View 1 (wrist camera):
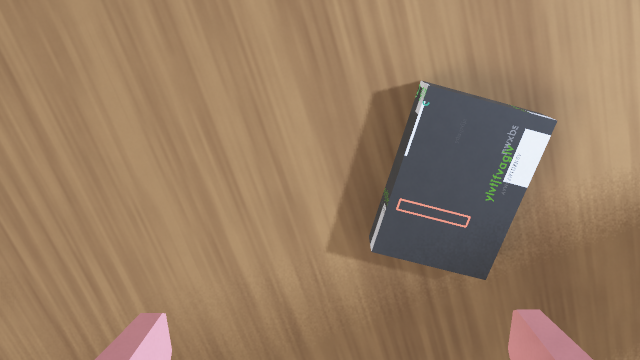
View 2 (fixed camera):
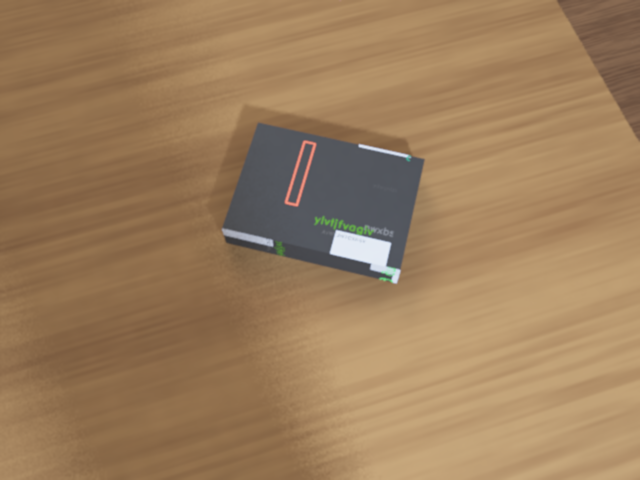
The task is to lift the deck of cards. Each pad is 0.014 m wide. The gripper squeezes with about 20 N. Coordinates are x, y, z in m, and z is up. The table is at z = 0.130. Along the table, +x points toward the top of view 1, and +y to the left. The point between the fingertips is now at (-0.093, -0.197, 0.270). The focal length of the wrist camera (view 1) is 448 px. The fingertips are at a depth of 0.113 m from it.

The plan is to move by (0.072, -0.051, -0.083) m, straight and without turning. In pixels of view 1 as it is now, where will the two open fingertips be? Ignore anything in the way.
(358, 29) and (594, 22)

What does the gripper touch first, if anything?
Nothing
